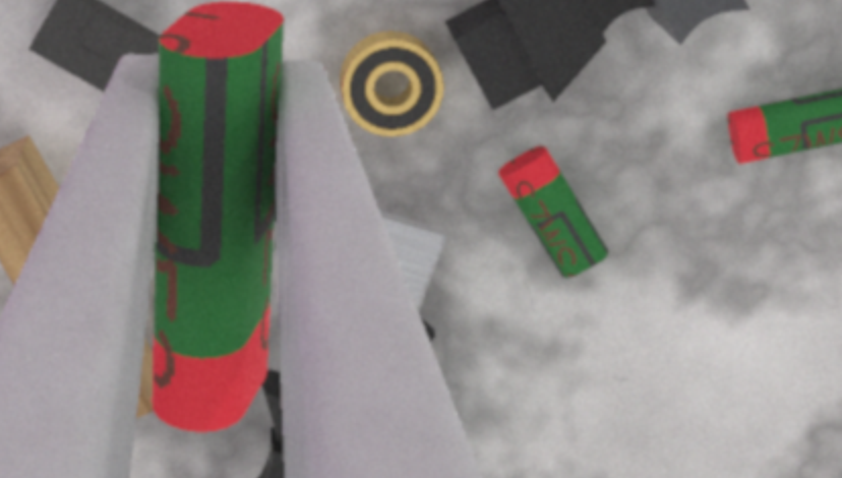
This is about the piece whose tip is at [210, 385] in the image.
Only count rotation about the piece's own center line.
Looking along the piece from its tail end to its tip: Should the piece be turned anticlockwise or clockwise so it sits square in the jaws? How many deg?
anticlockwise, 18°
